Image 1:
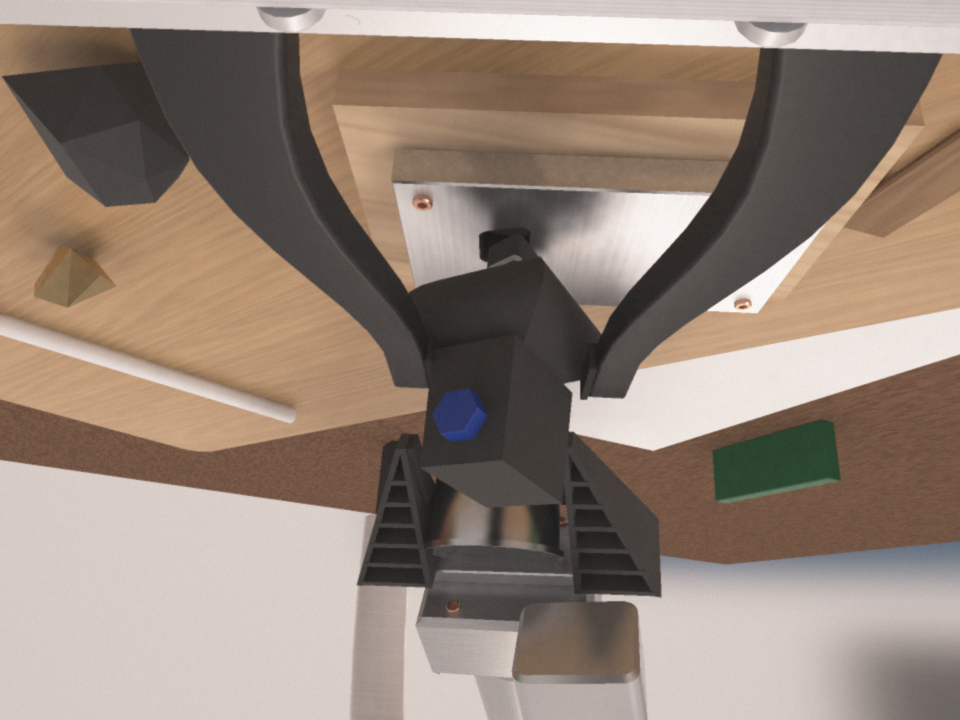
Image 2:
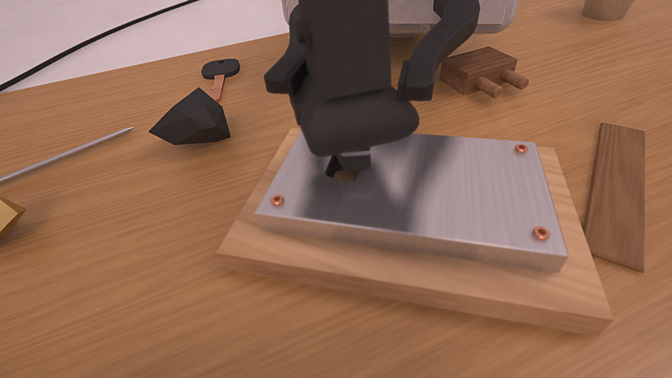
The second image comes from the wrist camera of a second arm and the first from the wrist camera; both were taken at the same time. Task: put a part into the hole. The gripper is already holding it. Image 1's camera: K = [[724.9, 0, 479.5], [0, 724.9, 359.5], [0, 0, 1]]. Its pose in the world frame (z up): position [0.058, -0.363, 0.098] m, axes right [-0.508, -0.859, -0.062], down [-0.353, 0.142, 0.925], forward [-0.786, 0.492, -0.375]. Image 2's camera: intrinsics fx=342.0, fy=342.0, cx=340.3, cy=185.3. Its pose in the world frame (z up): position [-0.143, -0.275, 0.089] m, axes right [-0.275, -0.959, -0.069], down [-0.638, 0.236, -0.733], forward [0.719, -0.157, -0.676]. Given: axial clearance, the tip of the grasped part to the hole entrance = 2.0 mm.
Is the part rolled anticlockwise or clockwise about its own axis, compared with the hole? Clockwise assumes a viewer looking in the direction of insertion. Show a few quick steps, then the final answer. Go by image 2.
Across its tip, its midline runs from (340, 163) to (364, 157)
Matched to the hole, that would run from (340, 159) to (364, 161)
So it's rolled about 29° anticlockwise
Answer: Anticlockwise
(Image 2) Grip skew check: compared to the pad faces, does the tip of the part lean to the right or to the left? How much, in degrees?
Right, 3 degrees
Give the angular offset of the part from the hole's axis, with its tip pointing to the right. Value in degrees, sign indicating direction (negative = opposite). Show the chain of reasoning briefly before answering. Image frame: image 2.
Tip at (352, 160)
30 mm back along its center line: (344, 68)
If it were straight, that would be at (347, 72)
The difference has a component of 2.1 px to the left
At about 3.69 px/mm, that's 2.1 / 3.69 = 0.6 mm
Its back end leans asin(0.6 / 30) = 1° that way, so its tip points to the right
Answer: 1
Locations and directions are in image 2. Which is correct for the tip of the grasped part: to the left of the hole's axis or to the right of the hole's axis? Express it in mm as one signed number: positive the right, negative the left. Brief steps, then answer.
Tip at (352, 160), hole at (343, 165)
Gap along the axis ≈ 2.0 mm
Pushed straight in, it lands at (352, 165)
Its miss has a component of 8.7 px to the right
Scale that way ≈ 3.02 px/mm
Offset = 8.7 / 3.02 = 2.9 mm
Answer: 2.9
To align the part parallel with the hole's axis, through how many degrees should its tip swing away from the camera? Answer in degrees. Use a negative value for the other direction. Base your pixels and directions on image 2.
6
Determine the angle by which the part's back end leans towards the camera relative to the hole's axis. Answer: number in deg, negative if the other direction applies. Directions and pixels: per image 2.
-6
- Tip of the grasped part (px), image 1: (517, 256)
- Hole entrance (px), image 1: (504, 248)
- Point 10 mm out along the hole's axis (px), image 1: (501, 289)
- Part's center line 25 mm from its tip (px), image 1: (506, 360)
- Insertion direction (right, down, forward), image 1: [0.06, -0.92, 0.38]
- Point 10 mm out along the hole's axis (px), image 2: (341, 140)
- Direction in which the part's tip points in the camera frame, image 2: [0.09, 0.80, 0.60]
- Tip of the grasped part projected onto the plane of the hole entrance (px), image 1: (517, 247)
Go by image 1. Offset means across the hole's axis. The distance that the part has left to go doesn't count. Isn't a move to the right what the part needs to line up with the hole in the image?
No
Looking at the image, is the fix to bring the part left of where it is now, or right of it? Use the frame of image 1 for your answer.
The fix is to bring it left.
